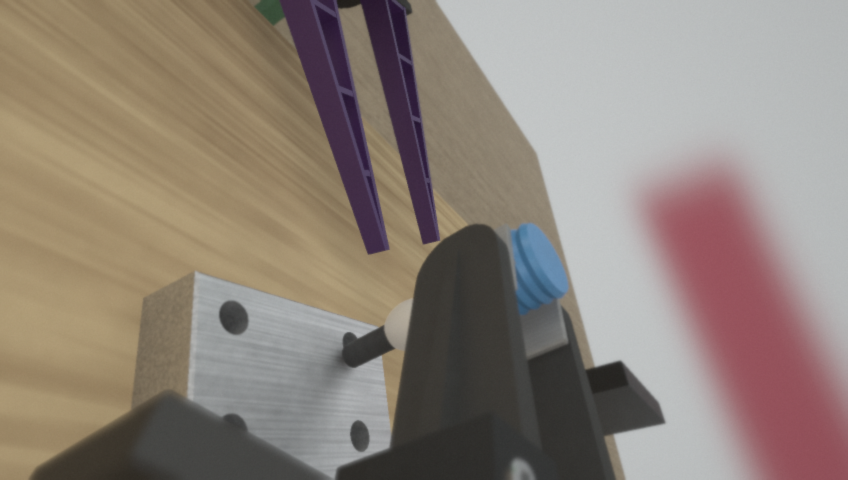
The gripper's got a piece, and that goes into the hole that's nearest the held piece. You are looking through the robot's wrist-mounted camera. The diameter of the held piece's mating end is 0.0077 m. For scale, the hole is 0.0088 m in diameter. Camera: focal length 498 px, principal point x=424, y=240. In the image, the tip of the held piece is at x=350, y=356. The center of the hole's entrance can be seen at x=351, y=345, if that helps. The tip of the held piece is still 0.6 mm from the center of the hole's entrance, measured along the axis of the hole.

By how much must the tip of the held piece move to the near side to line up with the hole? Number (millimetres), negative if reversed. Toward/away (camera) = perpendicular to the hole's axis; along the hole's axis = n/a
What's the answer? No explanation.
-3

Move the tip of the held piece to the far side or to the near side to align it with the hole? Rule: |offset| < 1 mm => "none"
Far side

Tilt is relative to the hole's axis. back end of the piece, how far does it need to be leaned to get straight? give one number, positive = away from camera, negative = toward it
+3.0°

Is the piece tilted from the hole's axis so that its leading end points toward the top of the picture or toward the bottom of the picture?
Down

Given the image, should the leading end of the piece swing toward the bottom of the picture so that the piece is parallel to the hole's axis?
No
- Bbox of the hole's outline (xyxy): [342, 331, 360, 359]
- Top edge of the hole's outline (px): x=347, y=331
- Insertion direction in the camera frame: [-0.83, 0.37, 0.41]
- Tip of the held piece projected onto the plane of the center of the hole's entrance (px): x=349, y=356
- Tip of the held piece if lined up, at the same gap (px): x=353, y=344
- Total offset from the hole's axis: 4 mm
